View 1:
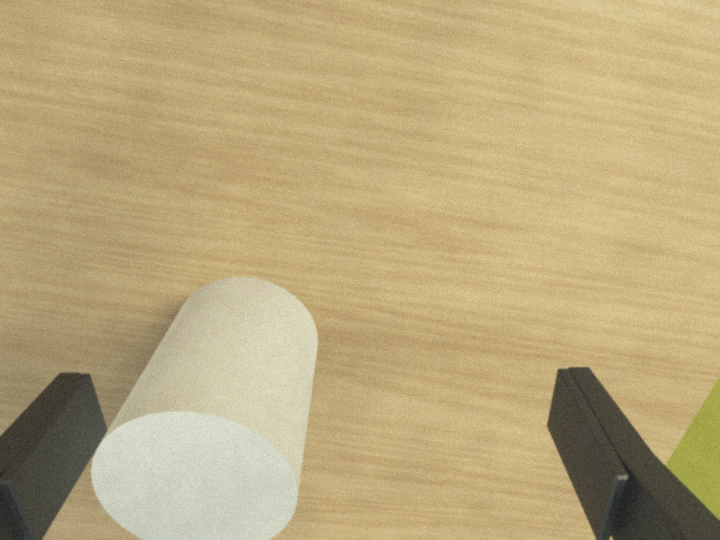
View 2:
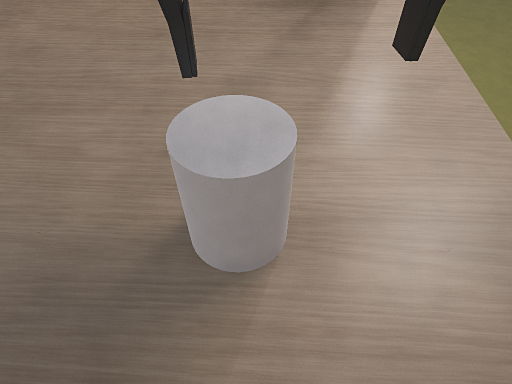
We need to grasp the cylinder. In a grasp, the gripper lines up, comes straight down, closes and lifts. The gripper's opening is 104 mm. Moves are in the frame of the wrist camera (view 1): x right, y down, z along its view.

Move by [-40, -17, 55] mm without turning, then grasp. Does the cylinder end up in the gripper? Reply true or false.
false

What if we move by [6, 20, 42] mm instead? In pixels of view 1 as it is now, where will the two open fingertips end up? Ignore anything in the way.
[186, 431] and [521, 428]

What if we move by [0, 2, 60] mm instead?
[186, 365] and [487, 361]

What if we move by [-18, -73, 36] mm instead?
[99, 129] and [446, 124]

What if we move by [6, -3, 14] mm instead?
[148, 377] and [553, 372]
